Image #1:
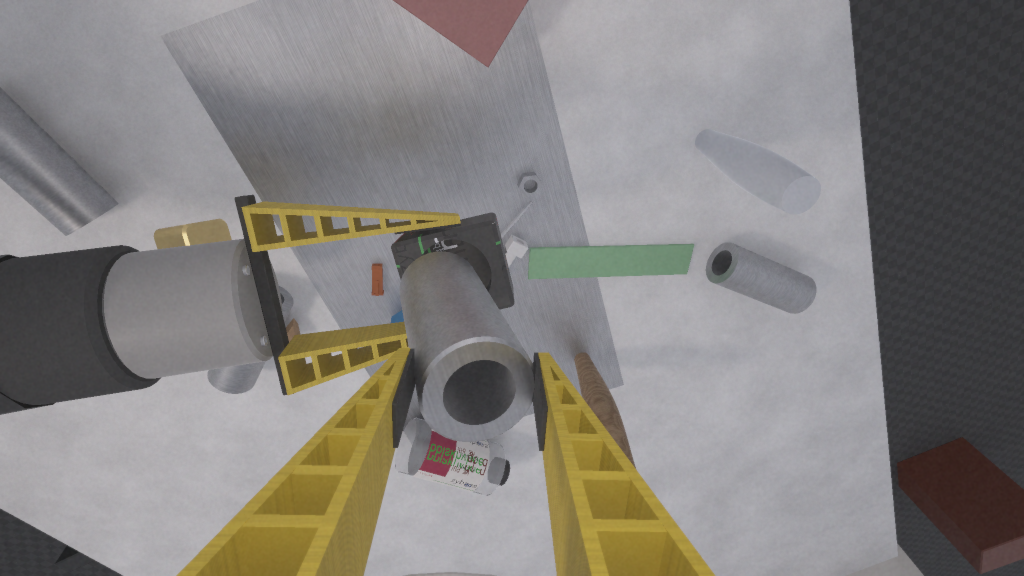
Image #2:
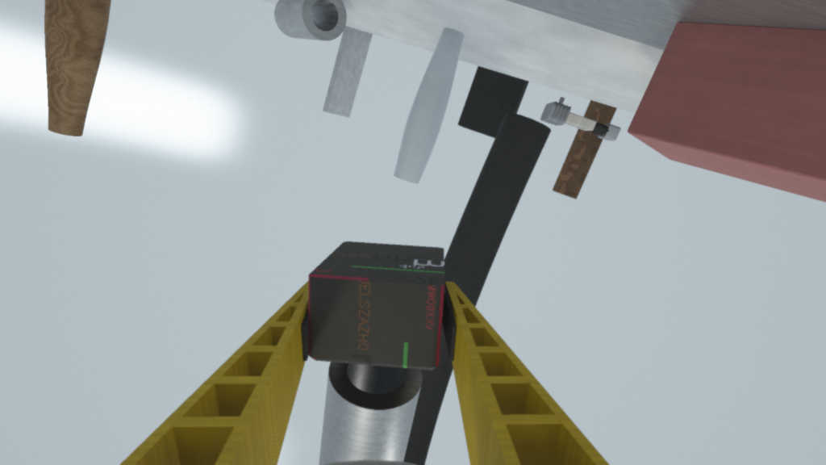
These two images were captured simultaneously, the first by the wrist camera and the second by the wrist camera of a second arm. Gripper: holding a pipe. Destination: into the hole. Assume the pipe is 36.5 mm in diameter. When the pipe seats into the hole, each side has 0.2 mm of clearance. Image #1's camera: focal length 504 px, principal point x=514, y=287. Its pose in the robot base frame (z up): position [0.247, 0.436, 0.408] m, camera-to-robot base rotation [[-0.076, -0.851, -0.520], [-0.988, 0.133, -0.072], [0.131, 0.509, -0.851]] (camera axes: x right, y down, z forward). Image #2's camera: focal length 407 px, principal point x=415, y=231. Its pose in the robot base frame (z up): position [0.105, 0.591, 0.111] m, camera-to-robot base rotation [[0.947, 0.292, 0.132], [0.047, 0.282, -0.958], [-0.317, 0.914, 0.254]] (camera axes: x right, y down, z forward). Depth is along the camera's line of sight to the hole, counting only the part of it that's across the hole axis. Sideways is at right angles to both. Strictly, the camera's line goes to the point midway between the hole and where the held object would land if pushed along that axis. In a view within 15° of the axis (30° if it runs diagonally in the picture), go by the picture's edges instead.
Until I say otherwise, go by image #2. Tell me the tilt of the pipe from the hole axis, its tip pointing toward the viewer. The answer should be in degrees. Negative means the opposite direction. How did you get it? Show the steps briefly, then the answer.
Tip at x=376, y=371
30 mm back along its center line: x=367, y=425
If it were straight, that would be at x=373, y=438
The difference has a component of 11.6 px away from the viewer
At about 1.67 px/mm, that's 11.6 / 1.67 = 6.9 mm
Its back end leans asin(6.9 / 30) = 13° that way, so its tip points toward the viewer
=> 13

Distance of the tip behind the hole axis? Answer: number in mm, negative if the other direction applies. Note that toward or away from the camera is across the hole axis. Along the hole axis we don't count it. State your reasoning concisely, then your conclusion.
Image #2: tip at x=376, y=371, hole at x=382, y=334
Image #1: tip at x=439, y=289, hole at x=453, y=277
Let g be the gap along the axis, d the offset away from image #2's camera, and s the offset to the right in image #2
s ≈ -1.9 mm
In image #2 it looks 14.1 mm out along the axis: 0.9 g - 0.44 d = 14.1
In image #1 it looks -4.1 mm across the axis (right is positive): 0.9 d - 0.43 s = -4.1
Solving: g = 13.0 mm, d = -5.5 mm
=> -5.5

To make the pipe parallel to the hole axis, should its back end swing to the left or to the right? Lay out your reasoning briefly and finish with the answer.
Tip at x=376, y=371
30 mm back along its center line: x=367, y=425
If it were straight, that would be at x=373, y=438
The difference has a component of 7.4 px to the left
At about 2.44 px/mm, that's 7.4 / 2.44 = 3.0 mm
Its back end leans asin(3.0 / 30) = 6° that way, so its tip points to the right
=> Right
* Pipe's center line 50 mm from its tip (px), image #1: x=457, y=336
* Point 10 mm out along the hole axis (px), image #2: x=381, y=357
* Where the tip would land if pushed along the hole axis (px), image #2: x=377, y=340
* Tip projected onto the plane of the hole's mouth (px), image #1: x=443, y=281
